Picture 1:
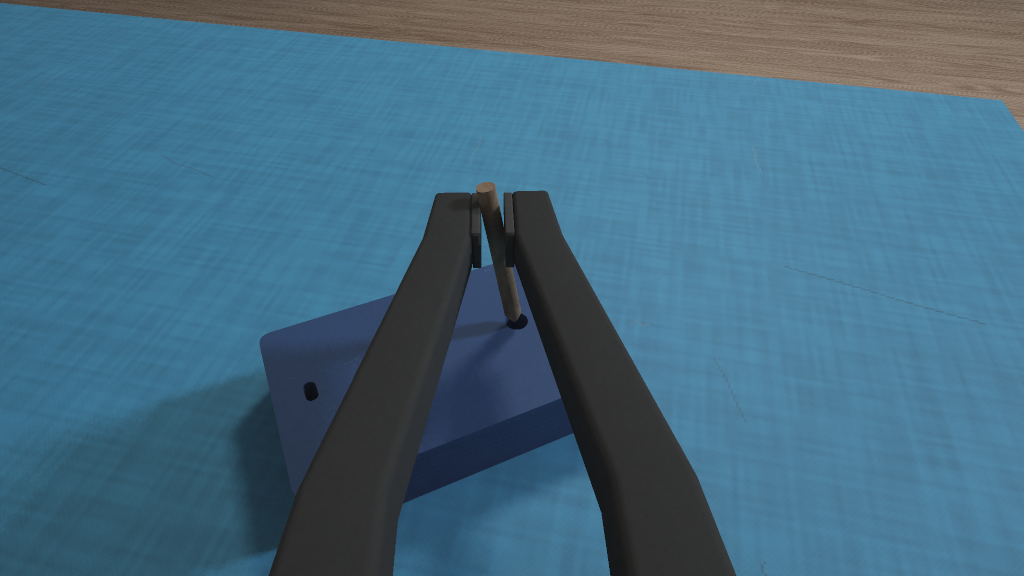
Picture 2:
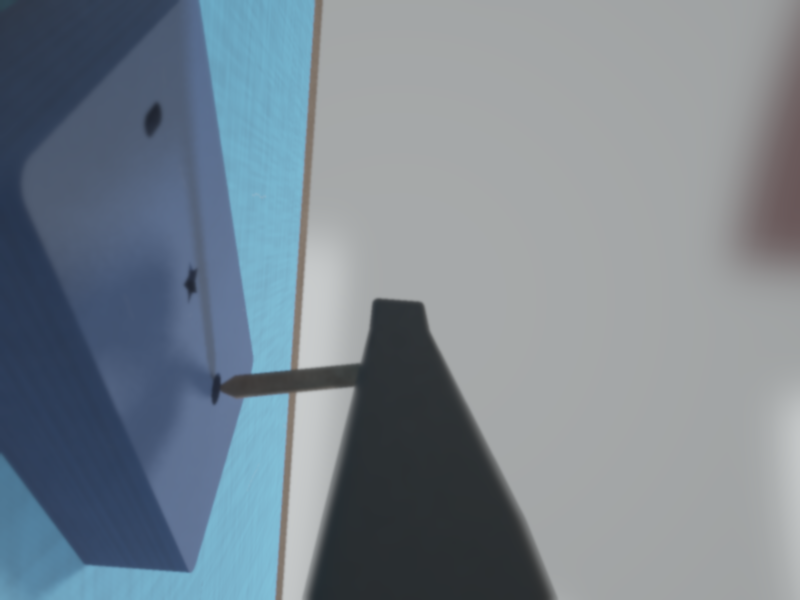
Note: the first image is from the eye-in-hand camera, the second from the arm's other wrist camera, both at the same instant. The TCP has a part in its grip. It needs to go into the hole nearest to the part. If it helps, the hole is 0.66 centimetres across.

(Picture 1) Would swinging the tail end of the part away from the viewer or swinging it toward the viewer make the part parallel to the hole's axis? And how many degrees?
4 degrees toward
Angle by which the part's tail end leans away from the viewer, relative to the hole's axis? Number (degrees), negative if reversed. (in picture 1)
4
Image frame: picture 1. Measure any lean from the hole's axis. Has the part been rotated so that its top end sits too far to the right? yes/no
no
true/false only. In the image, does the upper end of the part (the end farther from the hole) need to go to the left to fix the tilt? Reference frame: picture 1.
false
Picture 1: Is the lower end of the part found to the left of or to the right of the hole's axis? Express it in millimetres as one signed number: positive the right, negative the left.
-1
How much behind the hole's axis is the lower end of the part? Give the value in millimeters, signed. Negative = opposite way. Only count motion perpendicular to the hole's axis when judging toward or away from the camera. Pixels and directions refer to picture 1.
-1
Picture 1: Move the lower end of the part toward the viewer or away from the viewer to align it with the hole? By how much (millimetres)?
1 mm away
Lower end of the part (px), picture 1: [514, 319]
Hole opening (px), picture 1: [516, 321]
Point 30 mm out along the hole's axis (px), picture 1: [517, 240]
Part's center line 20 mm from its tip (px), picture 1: [502, 264]
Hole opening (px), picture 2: [216, 388]
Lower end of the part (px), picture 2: [221, 388]
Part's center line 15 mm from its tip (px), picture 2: [296, 380]
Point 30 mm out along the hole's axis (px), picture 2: [365, 400]
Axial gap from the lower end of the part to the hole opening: 1 mm
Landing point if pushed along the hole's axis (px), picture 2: [215, 387]
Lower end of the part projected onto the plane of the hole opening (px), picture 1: [514, 322]
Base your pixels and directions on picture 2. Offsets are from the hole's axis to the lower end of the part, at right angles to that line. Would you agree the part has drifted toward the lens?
Yes
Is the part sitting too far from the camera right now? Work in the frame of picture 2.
No
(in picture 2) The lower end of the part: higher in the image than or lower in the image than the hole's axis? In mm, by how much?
0 mm
